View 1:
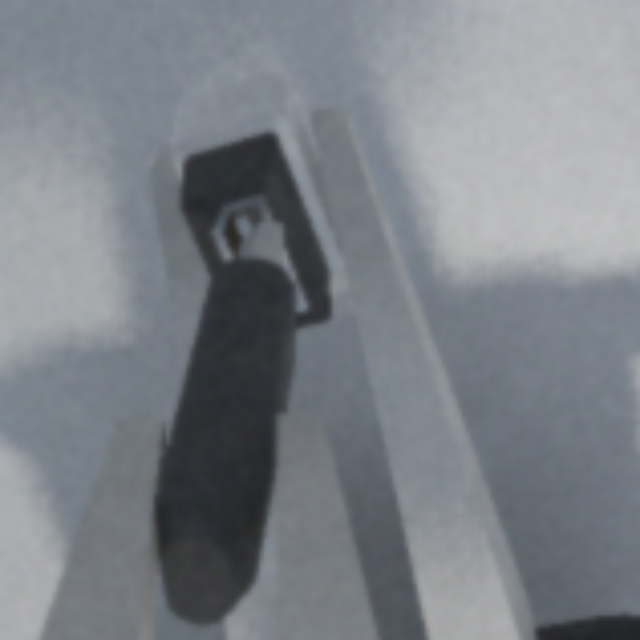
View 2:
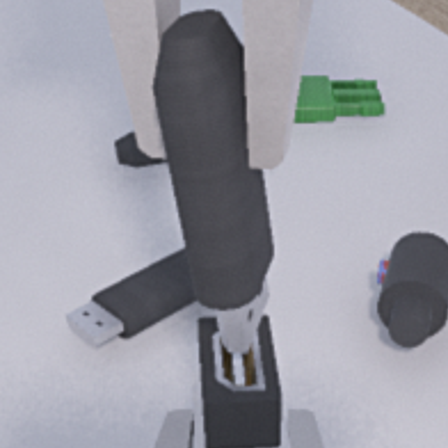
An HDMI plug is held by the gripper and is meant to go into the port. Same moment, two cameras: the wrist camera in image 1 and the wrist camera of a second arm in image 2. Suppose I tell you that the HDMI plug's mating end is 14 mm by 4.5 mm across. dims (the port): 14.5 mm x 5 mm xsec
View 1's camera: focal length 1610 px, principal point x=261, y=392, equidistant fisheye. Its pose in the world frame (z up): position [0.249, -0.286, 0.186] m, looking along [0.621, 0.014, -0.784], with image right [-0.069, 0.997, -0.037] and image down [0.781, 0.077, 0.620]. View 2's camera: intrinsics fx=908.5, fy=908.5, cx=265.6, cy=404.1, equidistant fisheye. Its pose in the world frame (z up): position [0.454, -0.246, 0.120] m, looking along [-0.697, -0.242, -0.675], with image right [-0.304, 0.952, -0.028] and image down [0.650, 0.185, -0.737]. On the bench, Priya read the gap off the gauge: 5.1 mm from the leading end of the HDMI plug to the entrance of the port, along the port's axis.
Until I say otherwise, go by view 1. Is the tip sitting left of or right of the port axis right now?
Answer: right
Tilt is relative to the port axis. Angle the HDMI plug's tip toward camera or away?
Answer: away
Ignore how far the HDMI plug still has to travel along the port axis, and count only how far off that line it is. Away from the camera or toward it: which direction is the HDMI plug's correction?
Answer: Away from the camera.
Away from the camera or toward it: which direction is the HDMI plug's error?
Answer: Toward the camera.
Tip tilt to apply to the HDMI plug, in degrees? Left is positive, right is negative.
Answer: +7°
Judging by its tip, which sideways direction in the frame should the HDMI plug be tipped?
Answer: Left
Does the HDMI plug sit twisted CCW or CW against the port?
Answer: It sits twisted 19° CW.
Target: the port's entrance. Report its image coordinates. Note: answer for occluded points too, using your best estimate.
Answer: x=257, y=261
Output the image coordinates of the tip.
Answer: x=263, y=273
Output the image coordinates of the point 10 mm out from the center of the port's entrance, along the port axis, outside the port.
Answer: x=256, y=310
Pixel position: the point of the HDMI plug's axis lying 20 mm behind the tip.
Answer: x=239, y=386
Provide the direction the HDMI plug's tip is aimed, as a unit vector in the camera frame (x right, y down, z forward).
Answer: [0.13, -0.64, 0.76]
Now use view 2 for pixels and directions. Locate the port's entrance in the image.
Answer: x=237, y=356
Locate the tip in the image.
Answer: x=244, y=324
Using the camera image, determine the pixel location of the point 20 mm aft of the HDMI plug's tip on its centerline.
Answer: x=225, y=211
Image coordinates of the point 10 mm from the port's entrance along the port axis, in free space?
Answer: x=236, y=303
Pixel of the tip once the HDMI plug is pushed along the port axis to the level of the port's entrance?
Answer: x=245, y=350
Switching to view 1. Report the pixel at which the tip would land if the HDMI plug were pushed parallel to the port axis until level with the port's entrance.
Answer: x=264, y=249
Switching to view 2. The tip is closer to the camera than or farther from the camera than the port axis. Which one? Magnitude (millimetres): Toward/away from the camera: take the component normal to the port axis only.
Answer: 1.4 mm farther
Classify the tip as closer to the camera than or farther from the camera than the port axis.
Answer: farther
